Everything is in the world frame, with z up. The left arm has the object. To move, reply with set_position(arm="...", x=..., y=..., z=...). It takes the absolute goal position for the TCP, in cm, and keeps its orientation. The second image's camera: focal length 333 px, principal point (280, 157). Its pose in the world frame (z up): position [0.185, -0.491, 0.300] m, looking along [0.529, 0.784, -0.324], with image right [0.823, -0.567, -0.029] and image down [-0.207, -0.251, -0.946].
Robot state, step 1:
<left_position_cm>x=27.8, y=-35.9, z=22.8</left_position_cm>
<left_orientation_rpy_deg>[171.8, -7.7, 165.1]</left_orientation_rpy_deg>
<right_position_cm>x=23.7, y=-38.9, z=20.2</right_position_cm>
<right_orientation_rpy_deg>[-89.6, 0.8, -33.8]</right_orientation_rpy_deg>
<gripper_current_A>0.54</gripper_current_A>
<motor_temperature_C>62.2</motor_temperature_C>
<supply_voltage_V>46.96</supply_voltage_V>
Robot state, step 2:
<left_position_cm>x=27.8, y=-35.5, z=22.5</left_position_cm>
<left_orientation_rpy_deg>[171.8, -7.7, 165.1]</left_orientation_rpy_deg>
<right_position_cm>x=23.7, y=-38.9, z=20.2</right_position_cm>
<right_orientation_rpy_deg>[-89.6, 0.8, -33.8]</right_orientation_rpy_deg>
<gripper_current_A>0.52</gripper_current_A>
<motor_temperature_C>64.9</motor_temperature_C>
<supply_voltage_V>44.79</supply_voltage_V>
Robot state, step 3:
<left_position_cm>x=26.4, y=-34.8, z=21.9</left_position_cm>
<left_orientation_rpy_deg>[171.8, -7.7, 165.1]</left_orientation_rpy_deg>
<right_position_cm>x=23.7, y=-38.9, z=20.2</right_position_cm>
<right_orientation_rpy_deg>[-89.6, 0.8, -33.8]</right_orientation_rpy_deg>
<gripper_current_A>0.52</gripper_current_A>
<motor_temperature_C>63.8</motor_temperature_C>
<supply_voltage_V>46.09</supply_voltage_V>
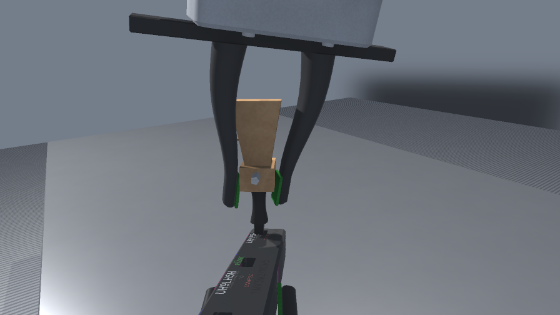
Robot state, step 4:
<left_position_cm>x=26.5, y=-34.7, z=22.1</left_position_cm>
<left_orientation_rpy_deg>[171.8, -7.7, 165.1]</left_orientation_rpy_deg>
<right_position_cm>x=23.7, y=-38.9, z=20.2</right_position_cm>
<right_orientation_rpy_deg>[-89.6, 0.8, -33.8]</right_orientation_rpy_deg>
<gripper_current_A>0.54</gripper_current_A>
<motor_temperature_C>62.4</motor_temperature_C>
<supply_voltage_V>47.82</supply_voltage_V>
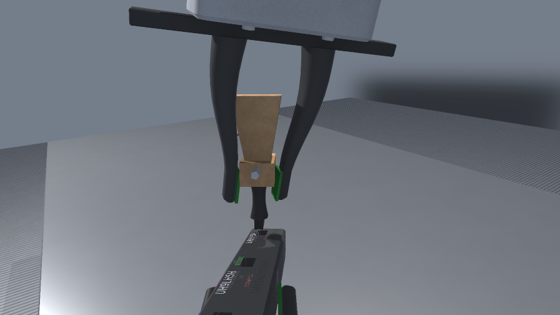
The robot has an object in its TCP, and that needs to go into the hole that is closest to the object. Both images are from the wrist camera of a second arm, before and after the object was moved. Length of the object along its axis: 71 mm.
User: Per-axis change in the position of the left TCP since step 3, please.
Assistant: x=0.1, y=0.1, z=0.2
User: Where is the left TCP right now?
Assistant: x=26.5, y=-34.7, z=22.1
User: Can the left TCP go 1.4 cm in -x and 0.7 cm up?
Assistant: set_position(arm="left", x=25.1, y=-34.7, z=22.8)
